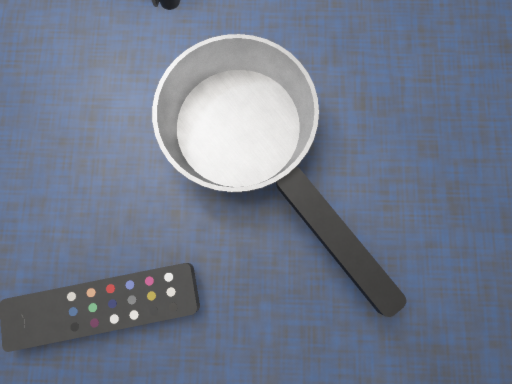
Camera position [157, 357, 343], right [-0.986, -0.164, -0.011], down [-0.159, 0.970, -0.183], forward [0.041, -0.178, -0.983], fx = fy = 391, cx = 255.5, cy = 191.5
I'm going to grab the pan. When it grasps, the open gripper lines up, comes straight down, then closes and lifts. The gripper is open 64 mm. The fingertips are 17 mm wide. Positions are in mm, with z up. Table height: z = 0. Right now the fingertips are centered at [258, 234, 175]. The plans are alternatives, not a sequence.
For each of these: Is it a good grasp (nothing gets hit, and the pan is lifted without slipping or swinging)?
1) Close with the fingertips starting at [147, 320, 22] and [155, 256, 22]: No.
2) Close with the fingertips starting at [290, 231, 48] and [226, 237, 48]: No.
